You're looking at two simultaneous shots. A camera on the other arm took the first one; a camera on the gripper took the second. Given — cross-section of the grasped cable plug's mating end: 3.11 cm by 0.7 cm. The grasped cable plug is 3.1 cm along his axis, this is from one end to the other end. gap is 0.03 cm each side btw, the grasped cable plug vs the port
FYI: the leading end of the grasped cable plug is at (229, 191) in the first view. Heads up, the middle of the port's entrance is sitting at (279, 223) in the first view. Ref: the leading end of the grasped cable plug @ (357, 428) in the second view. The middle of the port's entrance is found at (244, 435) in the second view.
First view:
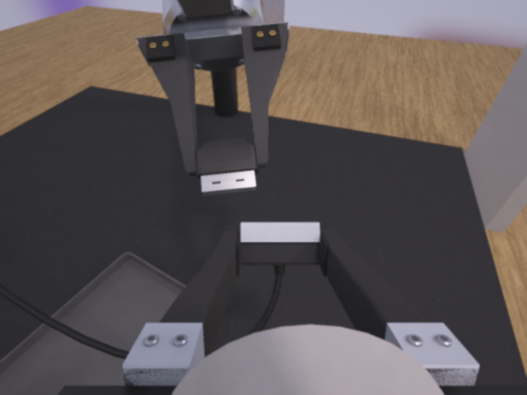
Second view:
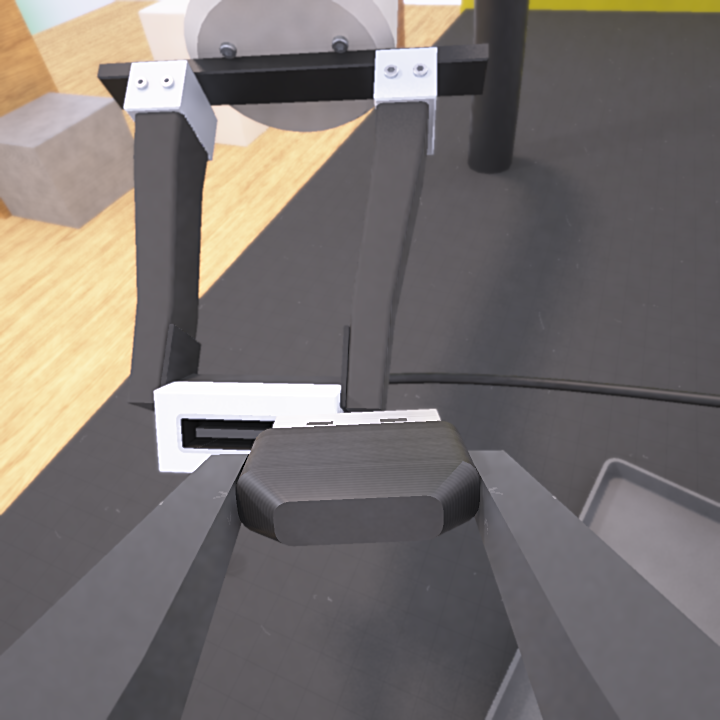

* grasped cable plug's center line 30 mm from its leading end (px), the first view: (225, 144)
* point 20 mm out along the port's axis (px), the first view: (279, 191)
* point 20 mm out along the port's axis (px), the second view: (212, 465)
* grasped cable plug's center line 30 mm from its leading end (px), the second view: (358, 516)
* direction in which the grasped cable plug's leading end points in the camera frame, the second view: [-0.01, -0.29, 0.96]
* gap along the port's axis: 18.5 mm
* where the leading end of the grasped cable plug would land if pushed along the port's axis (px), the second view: (366, 404)
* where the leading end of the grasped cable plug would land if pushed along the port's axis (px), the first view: (229, 222)
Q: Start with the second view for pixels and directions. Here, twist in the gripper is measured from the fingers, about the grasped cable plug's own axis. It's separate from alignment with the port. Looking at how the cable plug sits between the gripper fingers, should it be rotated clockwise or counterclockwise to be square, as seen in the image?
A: Clockwise
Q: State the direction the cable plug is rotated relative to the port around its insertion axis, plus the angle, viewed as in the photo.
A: counterclockwise, 2°
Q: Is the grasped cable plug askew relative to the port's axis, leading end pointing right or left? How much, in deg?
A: left, 7°
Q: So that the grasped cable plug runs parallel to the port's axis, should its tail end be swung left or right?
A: left
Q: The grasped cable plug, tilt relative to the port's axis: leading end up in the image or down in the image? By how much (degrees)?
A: up, 7°
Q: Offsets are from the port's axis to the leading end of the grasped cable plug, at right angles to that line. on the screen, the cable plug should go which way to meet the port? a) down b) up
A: a
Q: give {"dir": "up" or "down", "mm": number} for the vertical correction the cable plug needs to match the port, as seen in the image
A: {"dir": "down", "mm": 8.3}
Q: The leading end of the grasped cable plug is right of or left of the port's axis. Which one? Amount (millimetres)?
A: right, 29.4 mm
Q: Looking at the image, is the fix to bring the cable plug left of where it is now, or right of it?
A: The fix is to bring it left.
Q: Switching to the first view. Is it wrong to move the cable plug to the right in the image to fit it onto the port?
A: No
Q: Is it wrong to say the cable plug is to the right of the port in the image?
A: Yes
